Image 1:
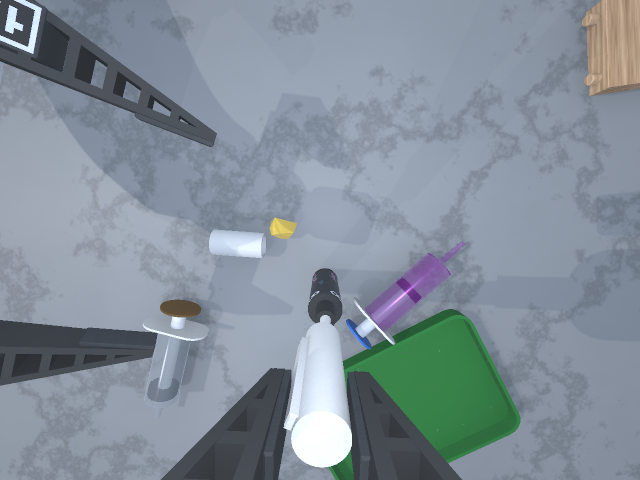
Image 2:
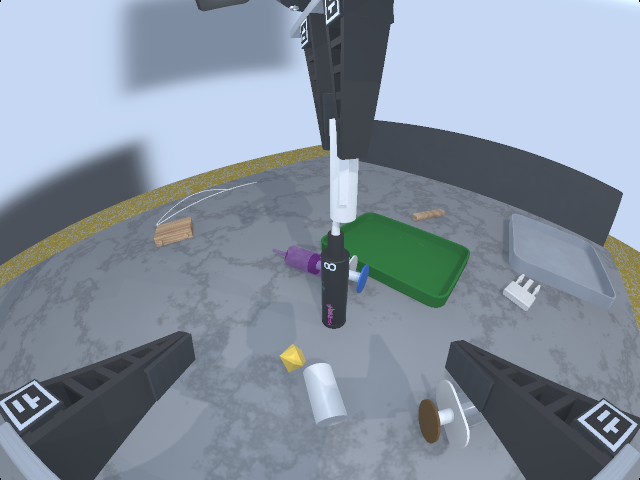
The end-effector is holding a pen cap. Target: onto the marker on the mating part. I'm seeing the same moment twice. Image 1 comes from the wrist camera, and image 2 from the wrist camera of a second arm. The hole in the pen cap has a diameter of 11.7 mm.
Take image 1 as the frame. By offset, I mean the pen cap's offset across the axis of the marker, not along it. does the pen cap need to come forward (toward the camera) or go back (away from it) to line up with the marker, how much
forward, 4.0 mm
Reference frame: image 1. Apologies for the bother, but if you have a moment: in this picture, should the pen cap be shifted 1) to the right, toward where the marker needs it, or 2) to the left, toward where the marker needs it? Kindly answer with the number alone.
1
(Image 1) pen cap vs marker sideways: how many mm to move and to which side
1.3 mm, right
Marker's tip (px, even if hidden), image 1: x=325, y=329
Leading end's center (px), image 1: x=322, y=338
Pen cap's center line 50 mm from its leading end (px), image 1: x=321, y=421
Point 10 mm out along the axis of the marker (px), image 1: x=325, y=339
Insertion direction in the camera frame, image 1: [0.02, -0.11, 0.99]
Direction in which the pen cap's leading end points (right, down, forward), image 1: [0.02, -0.11, 0.99]
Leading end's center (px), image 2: x=343, y=217
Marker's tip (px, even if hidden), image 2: x=336, y=218
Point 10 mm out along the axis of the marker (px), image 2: x=336, y=202
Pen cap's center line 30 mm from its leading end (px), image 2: x=344, y=167
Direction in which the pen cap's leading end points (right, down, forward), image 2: [0.02, 0.85, 0.52]
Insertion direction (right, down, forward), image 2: [0.02, 0.85, 0.52]
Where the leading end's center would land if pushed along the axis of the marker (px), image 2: x=343, y=218
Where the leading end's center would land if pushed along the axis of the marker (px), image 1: x=322, y=337
